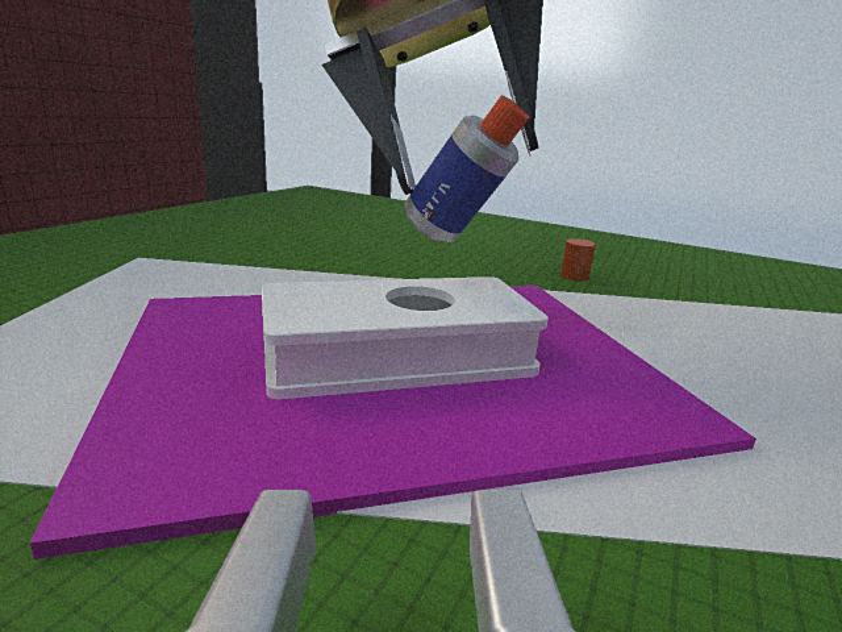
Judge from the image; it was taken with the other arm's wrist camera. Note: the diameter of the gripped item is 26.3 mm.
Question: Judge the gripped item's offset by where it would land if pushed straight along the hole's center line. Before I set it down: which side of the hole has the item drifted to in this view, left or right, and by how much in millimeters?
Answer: Right, 1 millimeter
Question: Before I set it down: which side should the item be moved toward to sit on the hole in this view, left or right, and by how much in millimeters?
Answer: Left, 1 millimeter
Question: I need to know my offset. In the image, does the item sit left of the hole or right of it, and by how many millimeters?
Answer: Right of it, 1 mm
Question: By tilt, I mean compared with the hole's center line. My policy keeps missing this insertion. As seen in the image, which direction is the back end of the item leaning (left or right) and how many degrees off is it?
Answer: Right, 29.8 degrees
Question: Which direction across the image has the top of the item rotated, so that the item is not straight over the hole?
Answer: Right
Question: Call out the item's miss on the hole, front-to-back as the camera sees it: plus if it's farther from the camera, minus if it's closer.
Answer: +17 mm
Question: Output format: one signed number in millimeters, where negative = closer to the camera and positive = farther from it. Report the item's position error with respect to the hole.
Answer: 17
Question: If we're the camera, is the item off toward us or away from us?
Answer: away from us
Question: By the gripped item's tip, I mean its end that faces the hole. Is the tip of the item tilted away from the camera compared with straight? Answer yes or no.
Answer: yes
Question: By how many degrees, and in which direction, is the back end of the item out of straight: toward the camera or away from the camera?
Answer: 15.8°, toward the camera
